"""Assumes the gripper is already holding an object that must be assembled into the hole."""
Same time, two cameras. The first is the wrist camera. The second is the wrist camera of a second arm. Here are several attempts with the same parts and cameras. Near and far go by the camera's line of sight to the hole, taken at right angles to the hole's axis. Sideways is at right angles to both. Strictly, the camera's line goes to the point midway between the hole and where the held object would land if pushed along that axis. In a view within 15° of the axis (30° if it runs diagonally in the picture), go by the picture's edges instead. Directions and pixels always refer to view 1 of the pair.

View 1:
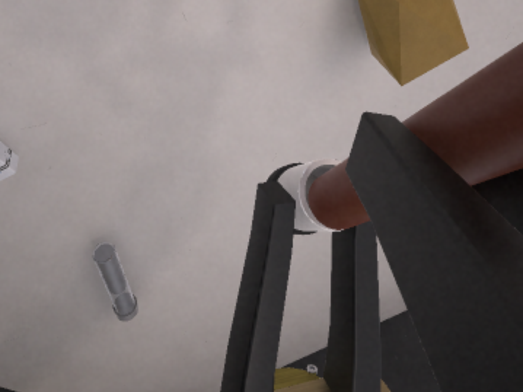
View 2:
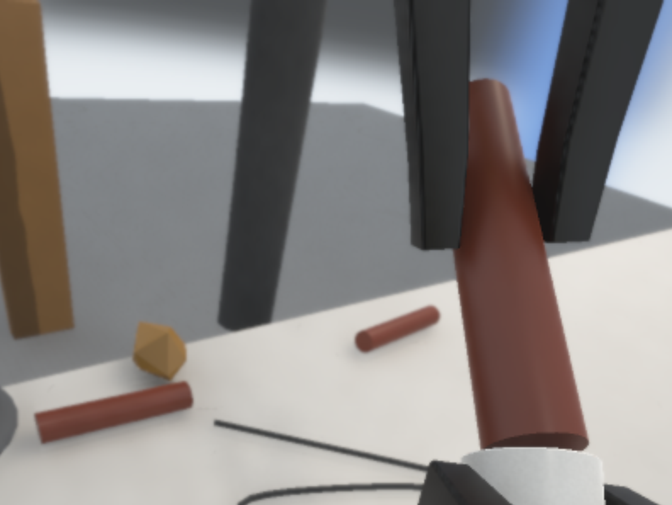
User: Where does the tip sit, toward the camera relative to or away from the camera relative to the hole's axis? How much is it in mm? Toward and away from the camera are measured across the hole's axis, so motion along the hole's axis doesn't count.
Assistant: 0.5 mm toward
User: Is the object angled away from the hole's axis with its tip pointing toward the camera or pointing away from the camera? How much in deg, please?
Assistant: 3° away
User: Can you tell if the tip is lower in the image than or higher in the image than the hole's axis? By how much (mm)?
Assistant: 2.7 mm lower
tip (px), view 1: (334, 201)

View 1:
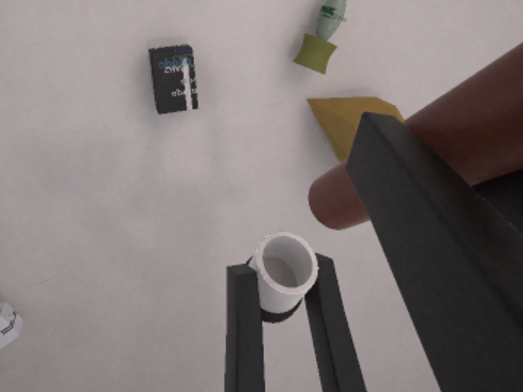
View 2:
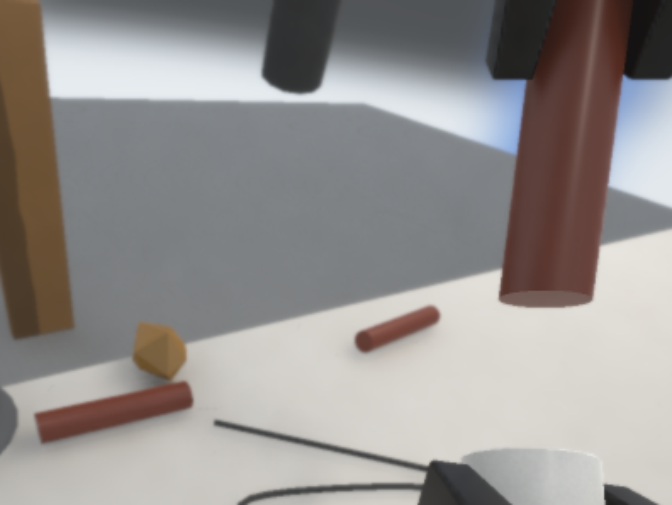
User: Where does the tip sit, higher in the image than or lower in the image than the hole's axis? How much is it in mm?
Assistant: 5.6 mm higher
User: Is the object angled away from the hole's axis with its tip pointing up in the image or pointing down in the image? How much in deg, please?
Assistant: 17° up
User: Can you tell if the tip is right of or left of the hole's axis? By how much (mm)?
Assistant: 6.7 mm right
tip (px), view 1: (334, 201)

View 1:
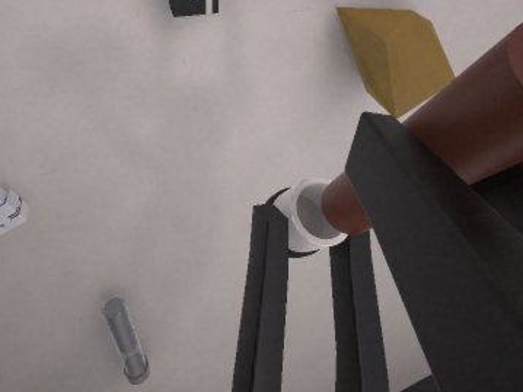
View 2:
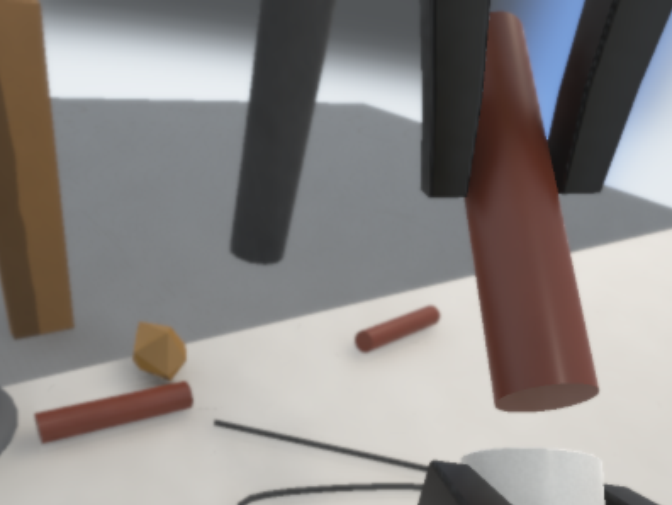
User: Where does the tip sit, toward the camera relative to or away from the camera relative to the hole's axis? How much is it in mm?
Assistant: 3.0 mm away
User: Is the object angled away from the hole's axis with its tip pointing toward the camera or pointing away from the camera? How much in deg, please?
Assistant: 5° away
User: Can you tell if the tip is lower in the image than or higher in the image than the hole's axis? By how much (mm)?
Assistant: 2.0 mm lower
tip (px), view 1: (347, 206)

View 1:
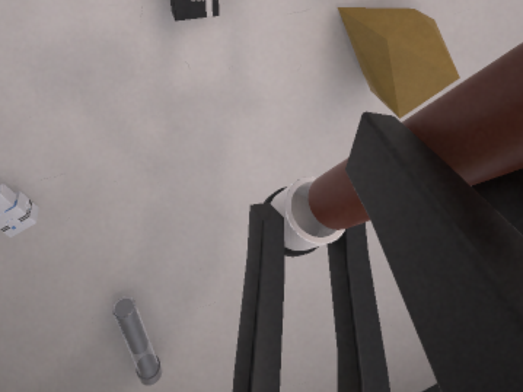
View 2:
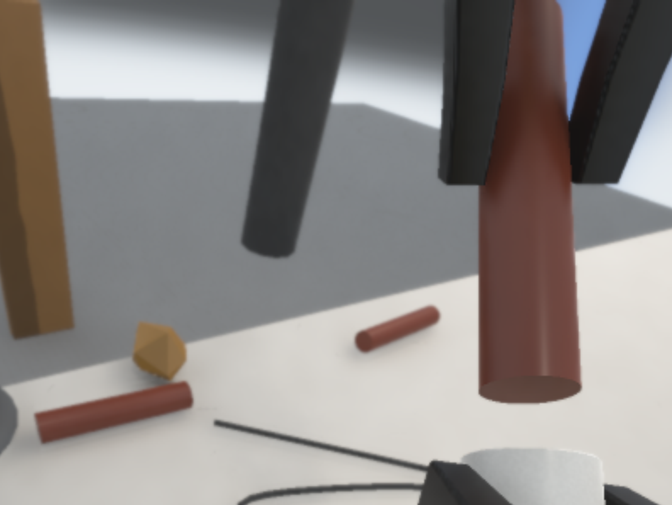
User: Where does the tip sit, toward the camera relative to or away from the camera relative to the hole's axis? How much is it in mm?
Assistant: 0.3 mm away
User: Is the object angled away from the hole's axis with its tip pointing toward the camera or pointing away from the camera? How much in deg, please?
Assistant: 0°
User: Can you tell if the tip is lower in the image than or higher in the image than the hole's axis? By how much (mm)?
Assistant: 0.3 mm lower
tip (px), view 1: (334, 201)

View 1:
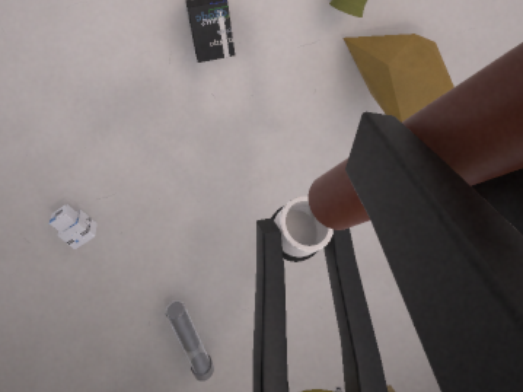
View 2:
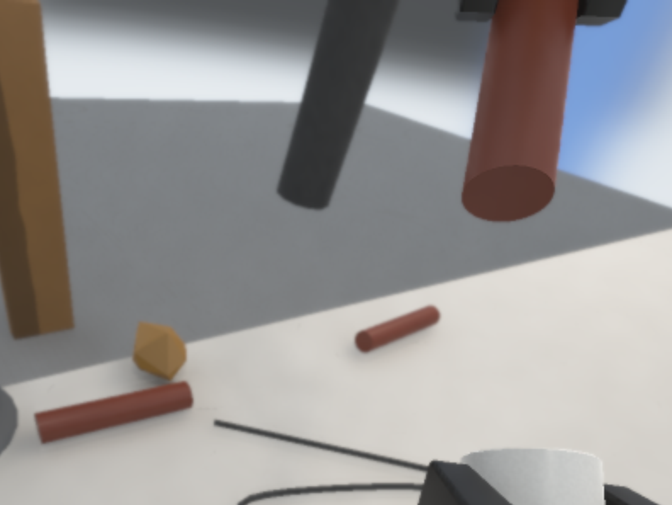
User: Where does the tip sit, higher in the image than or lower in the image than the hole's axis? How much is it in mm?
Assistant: 3.2 mm lower
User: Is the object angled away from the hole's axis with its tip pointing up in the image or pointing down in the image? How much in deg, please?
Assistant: 1° up
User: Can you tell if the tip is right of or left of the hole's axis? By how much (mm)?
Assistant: 4.7 mm left
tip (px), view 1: (334, 201)

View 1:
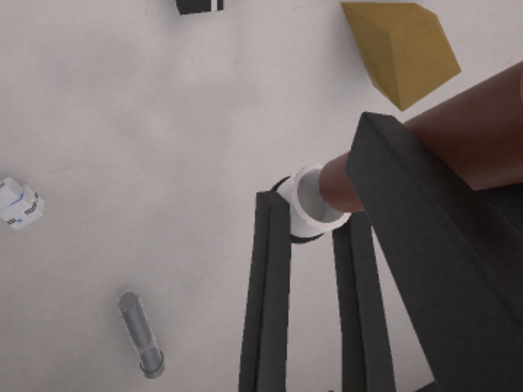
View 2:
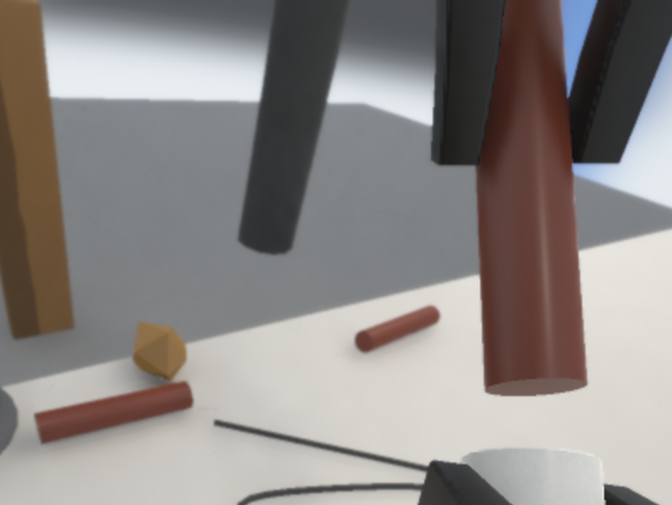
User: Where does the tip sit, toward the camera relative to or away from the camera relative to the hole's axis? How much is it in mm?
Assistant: 1.8 mm away
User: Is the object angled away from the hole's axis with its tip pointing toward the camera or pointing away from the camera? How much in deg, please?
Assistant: 7° away
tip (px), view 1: (344, 184)
